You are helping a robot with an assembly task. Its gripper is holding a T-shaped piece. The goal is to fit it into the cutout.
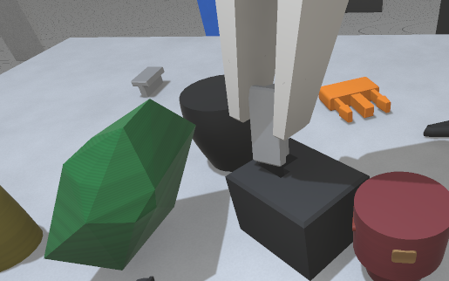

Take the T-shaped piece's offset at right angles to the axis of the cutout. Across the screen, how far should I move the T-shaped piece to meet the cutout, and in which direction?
2 mm to the right

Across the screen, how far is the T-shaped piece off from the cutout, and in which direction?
2 mm to the left

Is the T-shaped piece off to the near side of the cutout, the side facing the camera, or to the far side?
near

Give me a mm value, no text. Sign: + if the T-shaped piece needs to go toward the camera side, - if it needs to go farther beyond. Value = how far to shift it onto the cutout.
-1

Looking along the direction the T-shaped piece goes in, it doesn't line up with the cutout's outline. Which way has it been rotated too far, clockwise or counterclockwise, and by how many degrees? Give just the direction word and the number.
counterclockwise 15

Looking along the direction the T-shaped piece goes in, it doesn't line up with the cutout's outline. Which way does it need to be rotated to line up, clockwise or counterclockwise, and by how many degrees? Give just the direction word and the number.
clockwise 15

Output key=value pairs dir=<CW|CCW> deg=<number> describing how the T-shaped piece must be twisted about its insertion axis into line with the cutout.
dir=CW deg=15

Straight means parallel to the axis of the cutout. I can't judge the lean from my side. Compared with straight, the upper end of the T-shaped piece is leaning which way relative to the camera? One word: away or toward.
away

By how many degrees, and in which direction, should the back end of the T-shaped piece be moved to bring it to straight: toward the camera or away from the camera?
14°, toward the camera

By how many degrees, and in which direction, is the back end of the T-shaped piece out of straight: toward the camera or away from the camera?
14°, away from the camera

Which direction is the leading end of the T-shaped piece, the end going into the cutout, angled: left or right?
left

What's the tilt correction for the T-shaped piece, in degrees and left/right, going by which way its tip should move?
6° right
